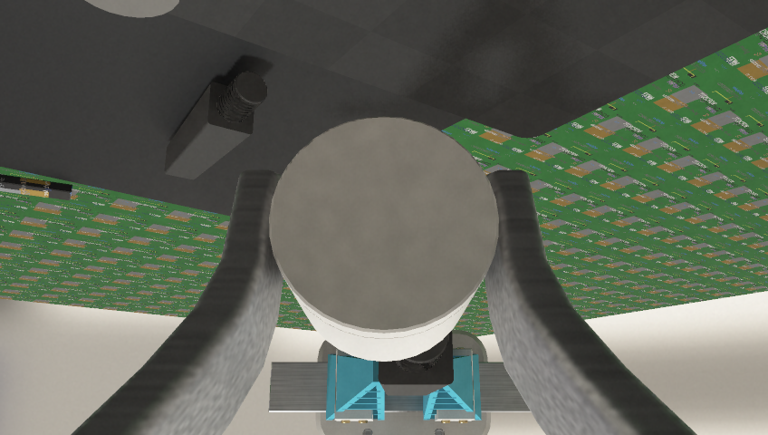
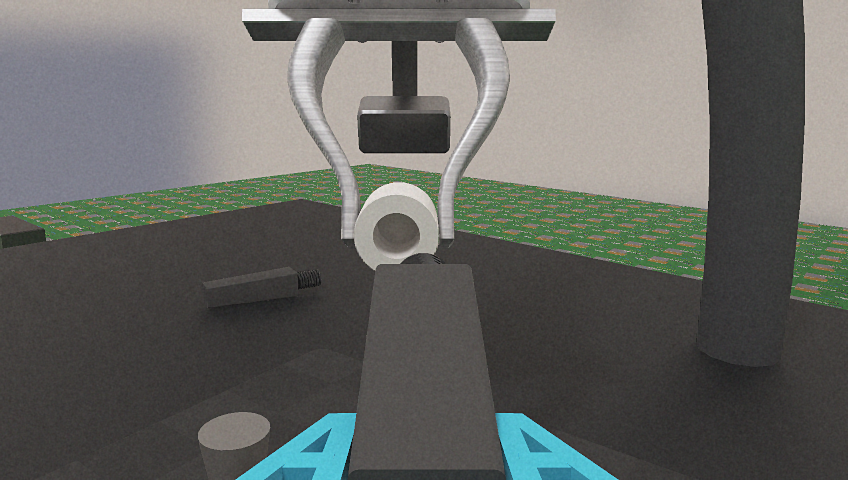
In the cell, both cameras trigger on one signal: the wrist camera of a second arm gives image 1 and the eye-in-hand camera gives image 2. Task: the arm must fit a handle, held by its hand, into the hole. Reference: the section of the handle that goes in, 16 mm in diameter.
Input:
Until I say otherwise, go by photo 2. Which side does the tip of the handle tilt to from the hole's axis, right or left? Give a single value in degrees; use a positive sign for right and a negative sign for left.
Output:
0.0
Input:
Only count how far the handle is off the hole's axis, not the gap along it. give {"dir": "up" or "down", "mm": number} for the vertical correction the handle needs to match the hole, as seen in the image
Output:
{"dir": "down", "mm": 1.0}
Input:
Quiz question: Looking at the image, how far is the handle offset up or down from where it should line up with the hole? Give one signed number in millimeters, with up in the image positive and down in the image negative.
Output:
+1.0 mm
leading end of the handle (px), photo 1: [419, 333]
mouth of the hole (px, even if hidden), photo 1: [383, 273]
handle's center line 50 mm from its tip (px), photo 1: [411, 357]
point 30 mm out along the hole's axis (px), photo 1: [383, 307]
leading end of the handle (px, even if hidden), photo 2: [423, 280]
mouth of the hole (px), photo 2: [396, 236]
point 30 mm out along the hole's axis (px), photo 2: [392, 257]
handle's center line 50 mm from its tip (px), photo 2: [424, 357]
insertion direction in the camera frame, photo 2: [0.00, -0.22, 0.97]
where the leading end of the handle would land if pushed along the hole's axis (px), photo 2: [422, 233]
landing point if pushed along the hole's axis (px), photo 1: [436, 278]
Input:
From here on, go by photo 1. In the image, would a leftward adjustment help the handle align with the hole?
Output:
Yes
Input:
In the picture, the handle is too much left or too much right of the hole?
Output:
Too much right
